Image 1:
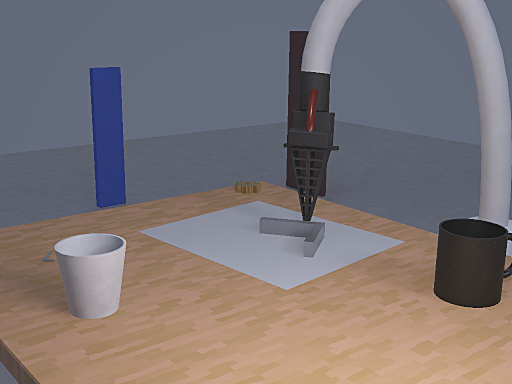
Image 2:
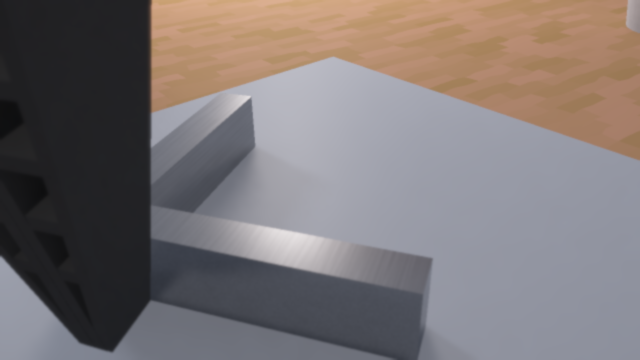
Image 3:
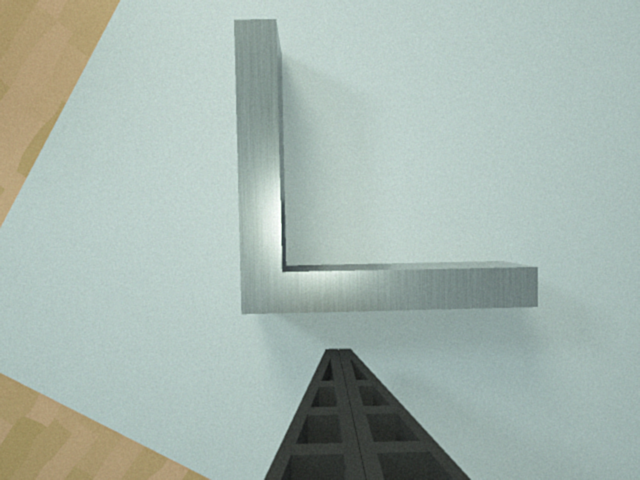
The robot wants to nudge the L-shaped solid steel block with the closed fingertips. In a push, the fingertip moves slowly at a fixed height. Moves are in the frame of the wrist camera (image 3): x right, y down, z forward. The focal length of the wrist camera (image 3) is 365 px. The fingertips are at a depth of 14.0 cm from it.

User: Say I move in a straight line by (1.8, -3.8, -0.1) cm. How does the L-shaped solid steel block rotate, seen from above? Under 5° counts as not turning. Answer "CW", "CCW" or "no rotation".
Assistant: CCW

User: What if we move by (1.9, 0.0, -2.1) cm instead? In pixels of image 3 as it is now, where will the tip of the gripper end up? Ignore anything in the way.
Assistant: (398, 392)
